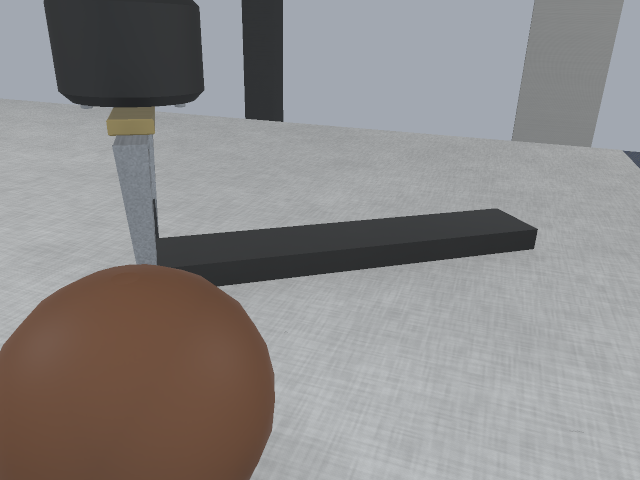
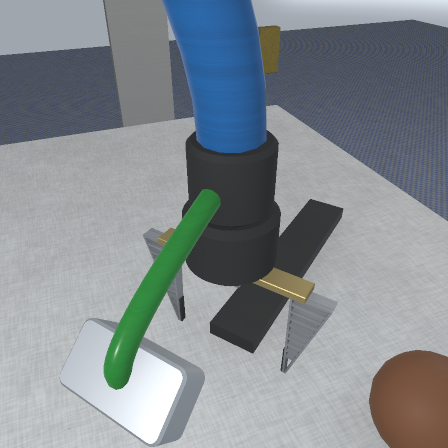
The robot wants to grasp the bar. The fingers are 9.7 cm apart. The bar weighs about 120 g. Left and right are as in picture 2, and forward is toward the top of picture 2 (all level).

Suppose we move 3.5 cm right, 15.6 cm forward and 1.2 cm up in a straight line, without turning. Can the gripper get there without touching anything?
No
